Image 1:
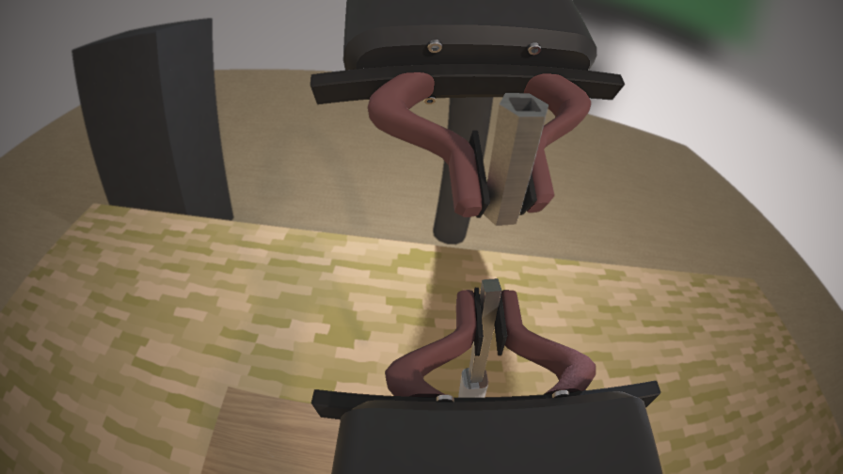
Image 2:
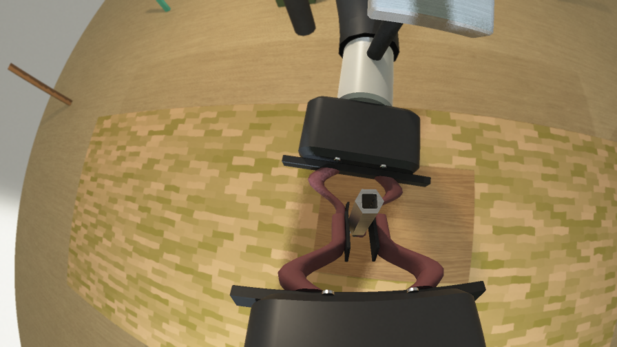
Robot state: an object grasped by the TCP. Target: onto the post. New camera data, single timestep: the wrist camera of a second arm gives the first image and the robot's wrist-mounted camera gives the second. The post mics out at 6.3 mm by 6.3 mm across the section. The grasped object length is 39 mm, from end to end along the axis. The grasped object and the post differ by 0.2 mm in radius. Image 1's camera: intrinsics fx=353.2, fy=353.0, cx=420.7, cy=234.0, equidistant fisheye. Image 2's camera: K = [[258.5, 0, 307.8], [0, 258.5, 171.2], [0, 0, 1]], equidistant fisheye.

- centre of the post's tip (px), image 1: (491, 285)
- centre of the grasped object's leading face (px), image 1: (501, 212)
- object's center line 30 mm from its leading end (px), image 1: (518, 133)
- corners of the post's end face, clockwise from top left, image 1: (481, 279), (498, 278), (502, 290), (485, 292)
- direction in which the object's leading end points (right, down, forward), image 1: [0.01, 0.63, 0.78]
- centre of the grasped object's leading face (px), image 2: (357, 225)
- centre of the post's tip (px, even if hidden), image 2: (352, 225)
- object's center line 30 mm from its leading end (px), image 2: (366, 207)
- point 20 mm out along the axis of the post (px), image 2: (355, 223)
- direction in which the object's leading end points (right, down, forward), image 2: [0.04, 0.46, 0.88]
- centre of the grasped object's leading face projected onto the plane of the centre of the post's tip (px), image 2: (351, 227)
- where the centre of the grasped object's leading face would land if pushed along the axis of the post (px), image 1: (491, 281)
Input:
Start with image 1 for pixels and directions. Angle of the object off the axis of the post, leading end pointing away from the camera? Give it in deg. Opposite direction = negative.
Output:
12.7
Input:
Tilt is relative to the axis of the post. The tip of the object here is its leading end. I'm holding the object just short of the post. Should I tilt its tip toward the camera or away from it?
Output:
Toward the camera.
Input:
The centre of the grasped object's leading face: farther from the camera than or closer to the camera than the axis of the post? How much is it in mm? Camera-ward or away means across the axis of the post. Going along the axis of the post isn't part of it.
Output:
farther, 1.8 mm
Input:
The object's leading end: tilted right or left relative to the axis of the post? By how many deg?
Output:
left, 4.3°
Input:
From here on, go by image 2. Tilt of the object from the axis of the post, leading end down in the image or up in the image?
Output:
down
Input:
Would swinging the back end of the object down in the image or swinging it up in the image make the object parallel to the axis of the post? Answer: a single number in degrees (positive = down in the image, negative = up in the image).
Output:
13.3
